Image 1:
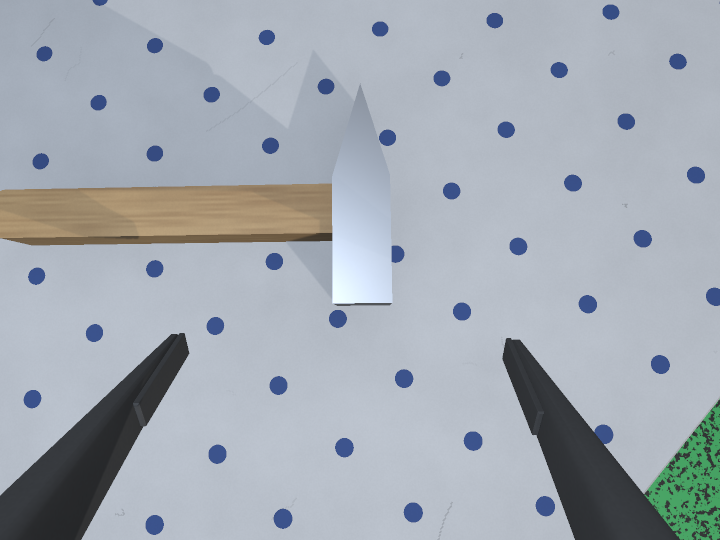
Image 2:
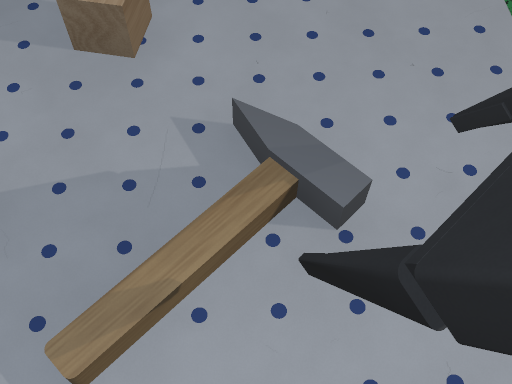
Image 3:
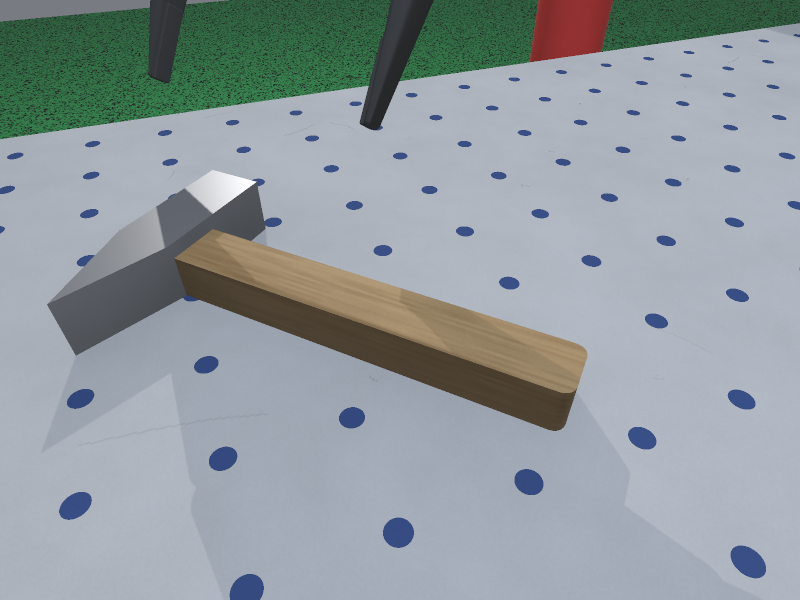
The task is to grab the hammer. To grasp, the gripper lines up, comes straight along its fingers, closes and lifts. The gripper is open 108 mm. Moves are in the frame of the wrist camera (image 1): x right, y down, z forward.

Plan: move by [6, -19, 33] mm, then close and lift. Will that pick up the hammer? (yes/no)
yes

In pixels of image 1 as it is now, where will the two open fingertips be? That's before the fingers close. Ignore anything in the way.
[233, 285] and [492, 288]

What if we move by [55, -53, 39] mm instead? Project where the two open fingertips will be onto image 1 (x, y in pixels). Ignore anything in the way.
[350, 206] and [603, 207]
